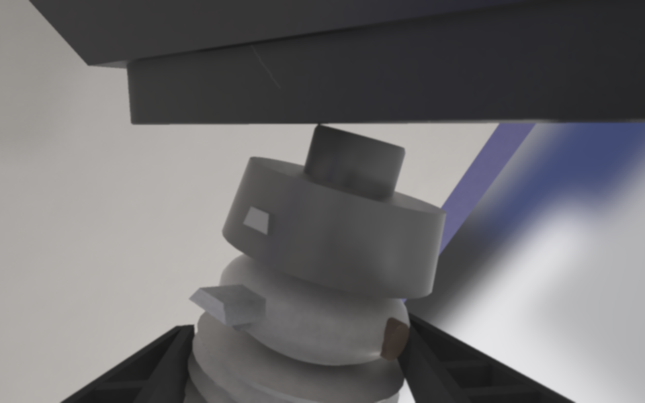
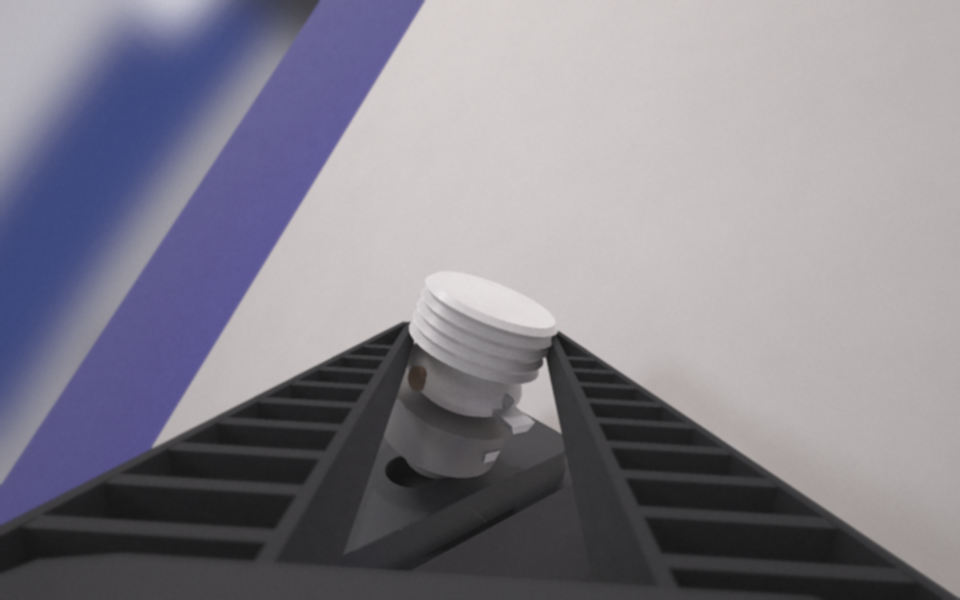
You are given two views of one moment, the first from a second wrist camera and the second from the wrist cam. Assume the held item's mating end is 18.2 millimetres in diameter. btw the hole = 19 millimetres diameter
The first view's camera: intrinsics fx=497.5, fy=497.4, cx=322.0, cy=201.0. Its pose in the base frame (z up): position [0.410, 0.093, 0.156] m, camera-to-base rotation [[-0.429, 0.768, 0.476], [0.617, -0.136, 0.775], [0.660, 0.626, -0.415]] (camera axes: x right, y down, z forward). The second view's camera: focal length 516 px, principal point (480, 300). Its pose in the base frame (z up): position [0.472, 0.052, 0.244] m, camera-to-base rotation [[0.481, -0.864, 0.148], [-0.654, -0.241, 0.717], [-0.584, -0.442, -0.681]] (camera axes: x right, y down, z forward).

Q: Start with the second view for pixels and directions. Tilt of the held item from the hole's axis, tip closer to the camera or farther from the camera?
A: farther
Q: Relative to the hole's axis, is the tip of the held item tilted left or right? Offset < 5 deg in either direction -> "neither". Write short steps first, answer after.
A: Tip at (430, 461)
50 mm back along its center line: (482, 328)
If it were straight, that would be at (438, 318)
The difference has a component of 44.6 px right
At about 3.23 px/mm, that's 44.6 / 3.23 = 13.8 mm
Its tail end leans asin(13.8 / 50) = 16° that way, so its tip points left
Answer: left
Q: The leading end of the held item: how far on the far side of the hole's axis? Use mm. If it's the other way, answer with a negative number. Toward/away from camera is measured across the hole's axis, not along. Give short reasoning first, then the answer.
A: The second view: tip at (430, 461), hole at (415, 469)
The first view: tip at (361, 136), hole at (387, 122)
Let g be the gap along the axis, d the offset away from the second view's camera, and s the offset to the right in the second view
s ≈ 4.9 mm
In the second view it looks 2.8 mm out along the axis: 0.84 g + 0.55 d - 0.01 s = 2.8
In the first view it looks 2.5 mm out along the axis: 1.0 g - 0.01 d = 2.5
Solving: g = 2.5 mm, d = 1.3 mm
Answer: 1.3
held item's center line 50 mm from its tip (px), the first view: (294, 372)
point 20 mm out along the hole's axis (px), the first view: (386, 225)
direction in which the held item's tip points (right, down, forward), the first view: [0.27, -0.96, -0.12]
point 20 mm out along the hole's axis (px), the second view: (417, 415)
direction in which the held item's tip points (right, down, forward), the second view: [-0.35, 0.90, 0.26]
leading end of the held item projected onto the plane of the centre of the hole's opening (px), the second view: (429, 467)
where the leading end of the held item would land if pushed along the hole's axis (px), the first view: (361, 122)
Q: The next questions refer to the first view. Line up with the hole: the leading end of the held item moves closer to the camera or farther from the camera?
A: closer
